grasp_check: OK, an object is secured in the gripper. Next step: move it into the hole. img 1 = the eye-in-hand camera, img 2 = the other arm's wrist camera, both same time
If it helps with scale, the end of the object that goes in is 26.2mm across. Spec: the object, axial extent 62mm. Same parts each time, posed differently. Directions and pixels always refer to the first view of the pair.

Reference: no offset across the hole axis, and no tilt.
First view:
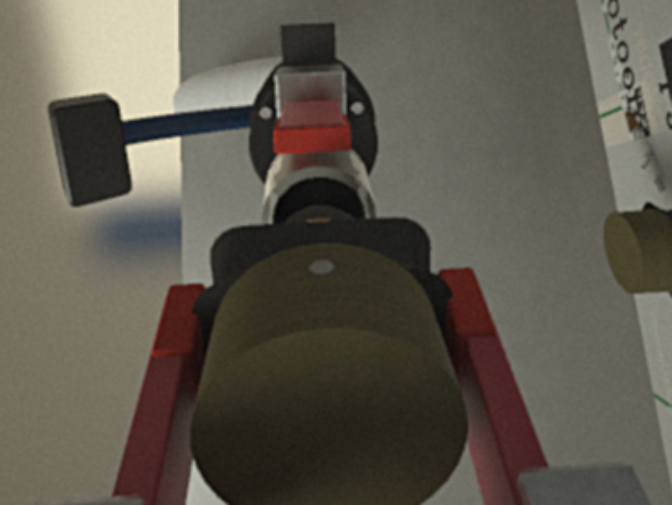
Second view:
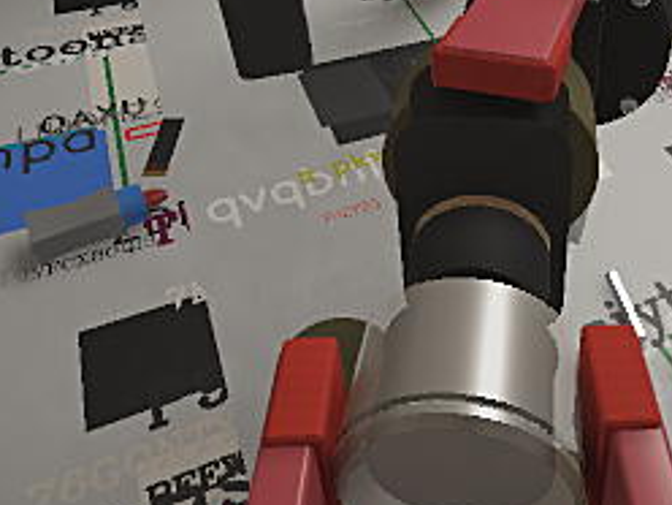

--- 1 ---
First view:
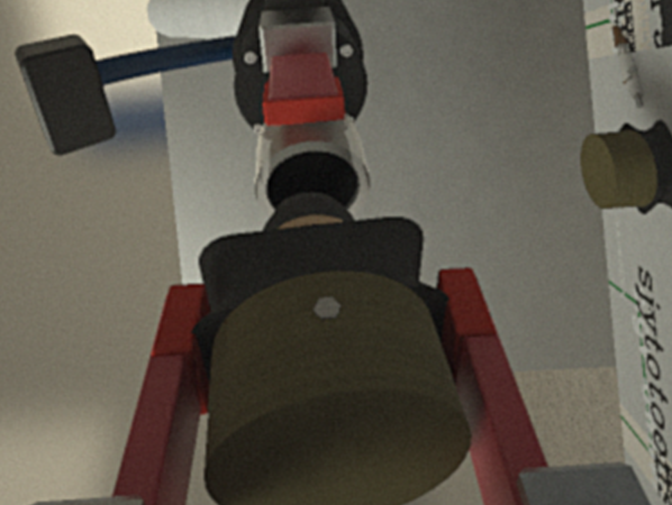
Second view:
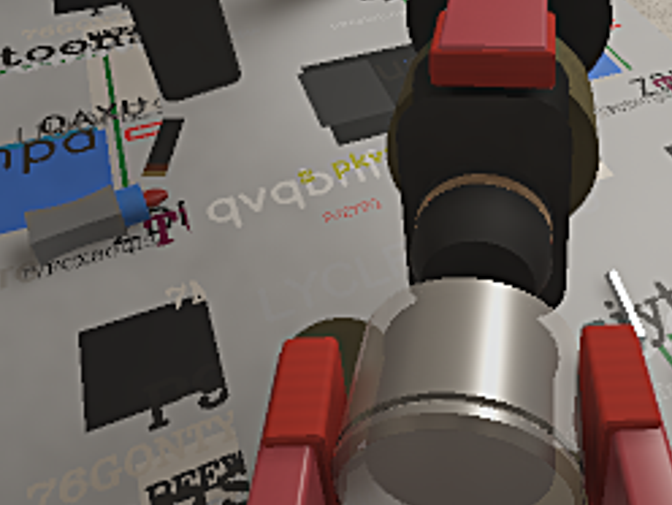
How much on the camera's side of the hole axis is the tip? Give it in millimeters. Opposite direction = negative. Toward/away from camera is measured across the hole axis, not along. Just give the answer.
-0.2

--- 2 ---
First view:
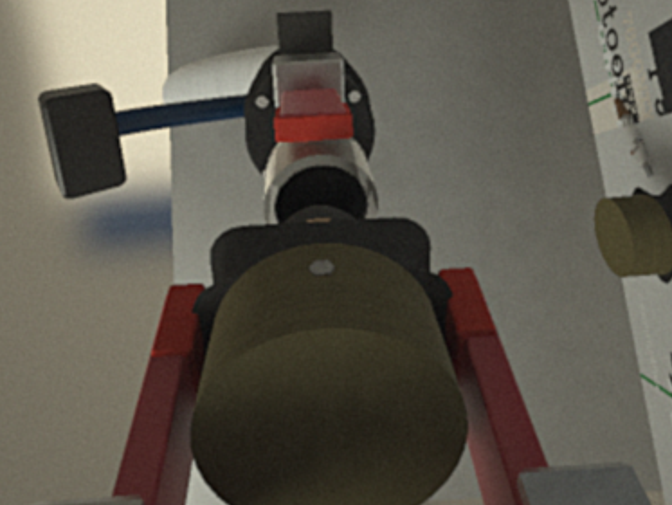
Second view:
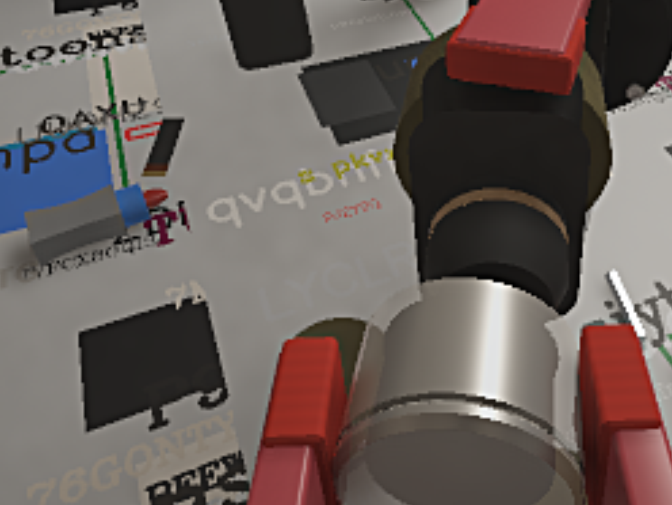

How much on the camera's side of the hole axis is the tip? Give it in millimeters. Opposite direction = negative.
-3.4

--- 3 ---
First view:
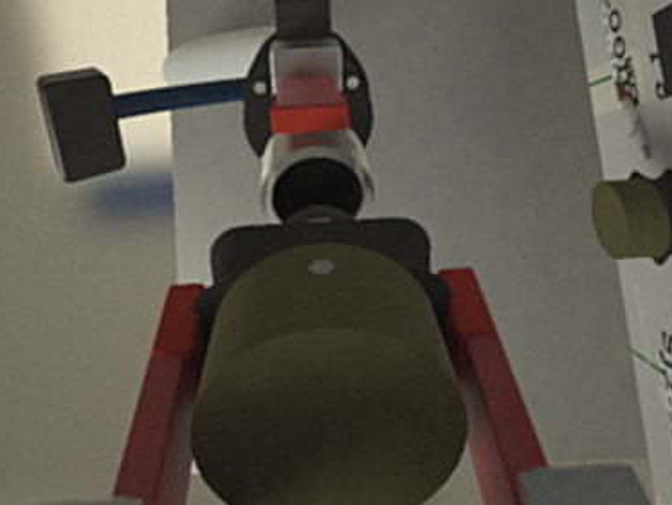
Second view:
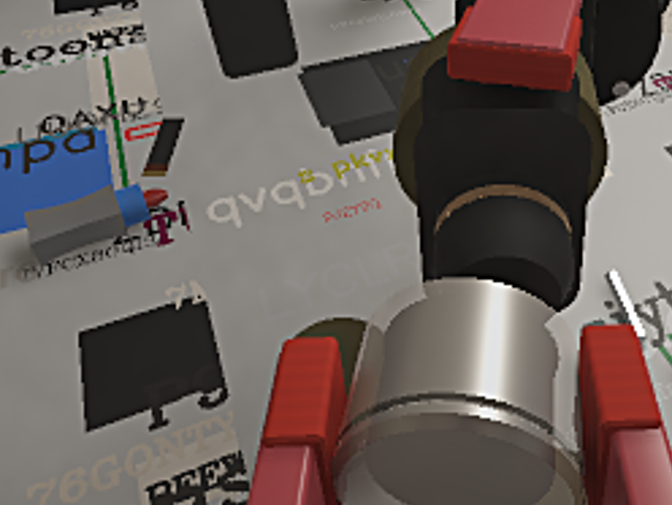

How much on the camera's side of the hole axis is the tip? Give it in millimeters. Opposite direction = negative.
-5.0

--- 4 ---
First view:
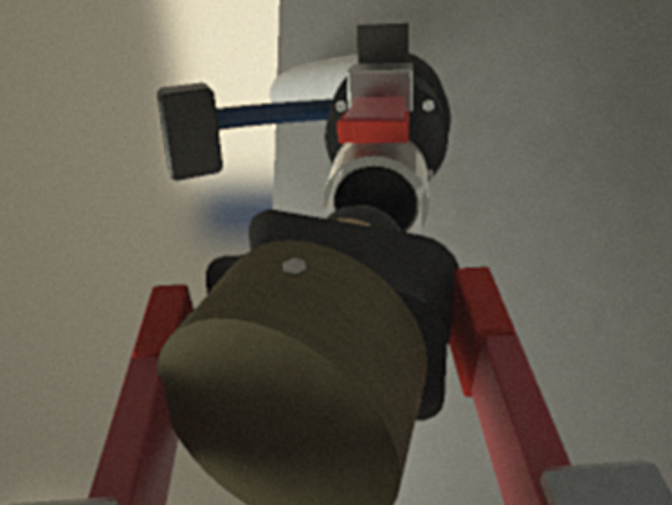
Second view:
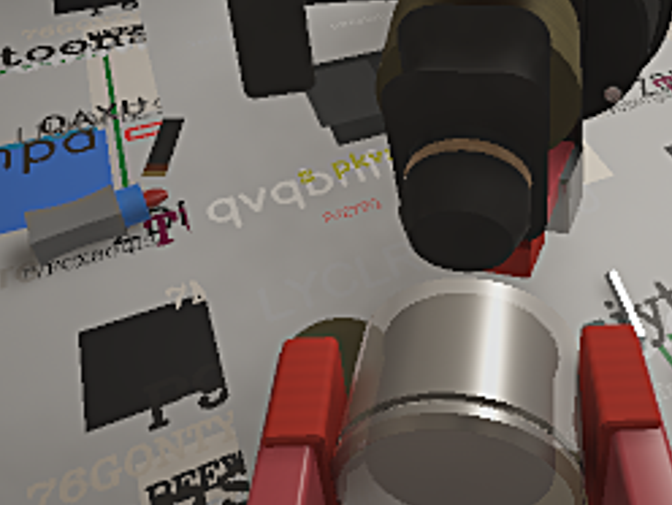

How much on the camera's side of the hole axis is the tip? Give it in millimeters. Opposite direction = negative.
3.9

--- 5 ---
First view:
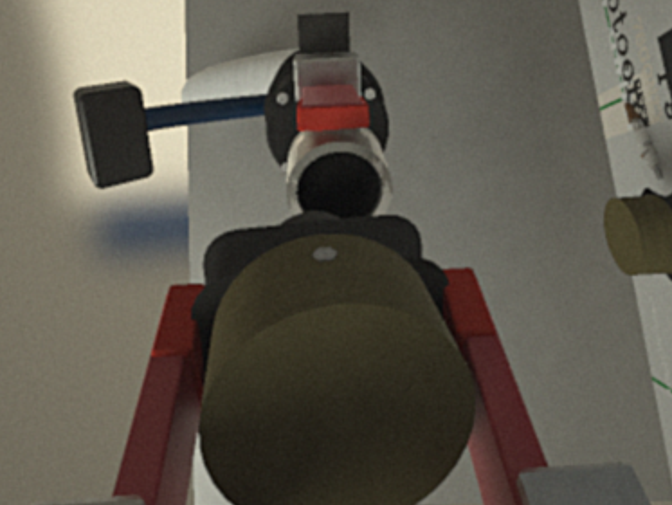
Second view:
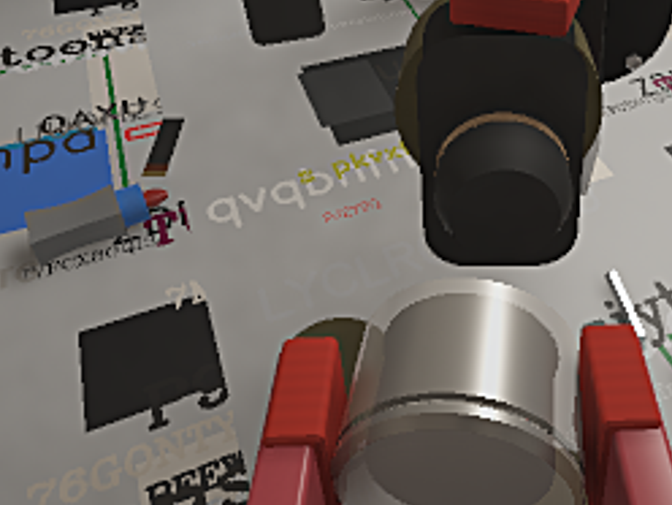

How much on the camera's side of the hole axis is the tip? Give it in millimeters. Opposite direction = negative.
-4.2
